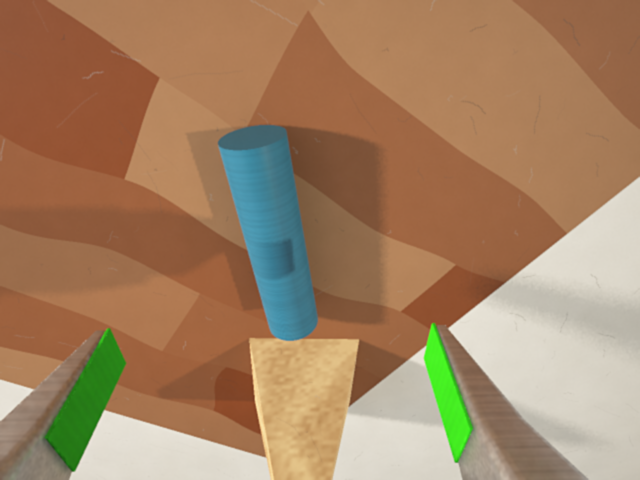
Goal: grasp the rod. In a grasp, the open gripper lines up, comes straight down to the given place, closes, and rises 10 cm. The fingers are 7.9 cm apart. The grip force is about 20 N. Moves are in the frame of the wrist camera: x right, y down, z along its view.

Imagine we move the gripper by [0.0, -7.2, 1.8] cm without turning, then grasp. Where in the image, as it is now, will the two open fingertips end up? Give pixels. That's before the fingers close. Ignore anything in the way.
[149, 90] and [410, 89]

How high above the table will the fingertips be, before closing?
0.8 cm

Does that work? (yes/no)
no
